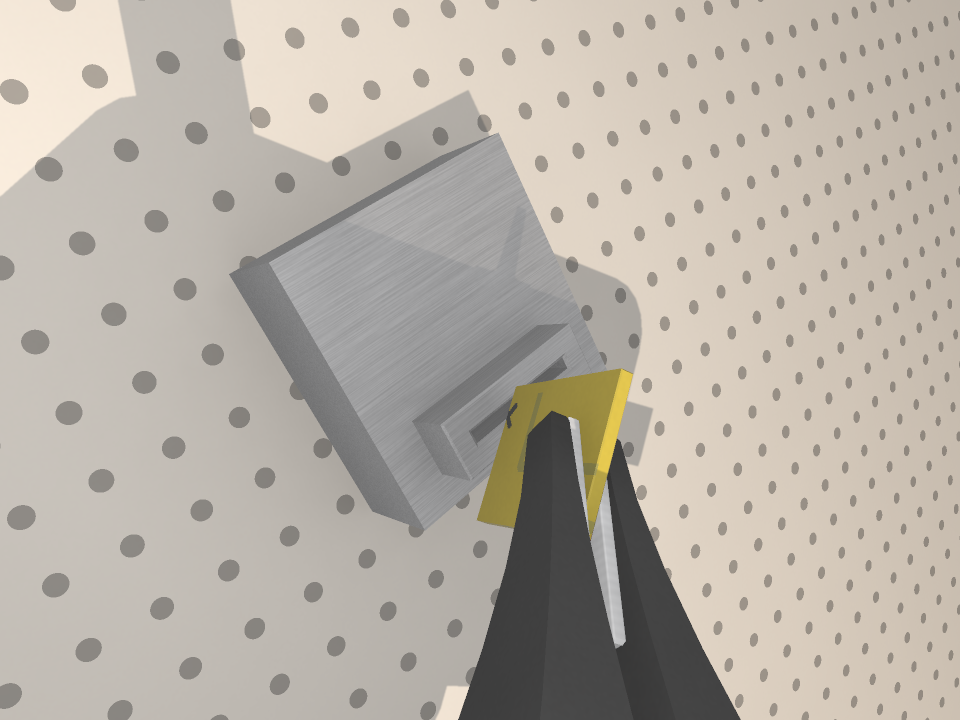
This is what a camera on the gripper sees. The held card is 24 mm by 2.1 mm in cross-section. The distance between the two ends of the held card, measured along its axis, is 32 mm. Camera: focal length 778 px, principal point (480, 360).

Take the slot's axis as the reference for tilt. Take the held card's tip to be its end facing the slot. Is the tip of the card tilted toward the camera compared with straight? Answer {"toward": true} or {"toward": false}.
{"toward": false}
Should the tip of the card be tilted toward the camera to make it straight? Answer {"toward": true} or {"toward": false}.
{"toward": true}
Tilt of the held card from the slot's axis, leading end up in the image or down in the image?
down
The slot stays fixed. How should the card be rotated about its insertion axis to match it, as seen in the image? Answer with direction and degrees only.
clockwise 36 degrees
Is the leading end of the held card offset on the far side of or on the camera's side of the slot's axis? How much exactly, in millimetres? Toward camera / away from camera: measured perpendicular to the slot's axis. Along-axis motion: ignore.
camera's side, 6 mm
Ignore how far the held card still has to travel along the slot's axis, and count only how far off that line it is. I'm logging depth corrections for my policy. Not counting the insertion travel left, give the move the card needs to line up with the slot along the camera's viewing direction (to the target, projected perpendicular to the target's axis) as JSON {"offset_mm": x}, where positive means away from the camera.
{"offset_mm": 6}
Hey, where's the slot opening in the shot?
(523, 398)
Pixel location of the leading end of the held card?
(501, 453)
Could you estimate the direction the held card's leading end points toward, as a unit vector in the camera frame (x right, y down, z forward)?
[-0.42, 0.11, 0.90]
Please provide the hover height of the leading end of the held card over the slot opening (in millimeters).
3 mm
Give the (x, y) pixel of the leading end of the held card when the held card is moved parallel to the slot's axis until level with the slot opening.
(491, 452)
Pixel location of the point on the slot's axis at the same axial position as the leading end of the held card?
(534, 399)
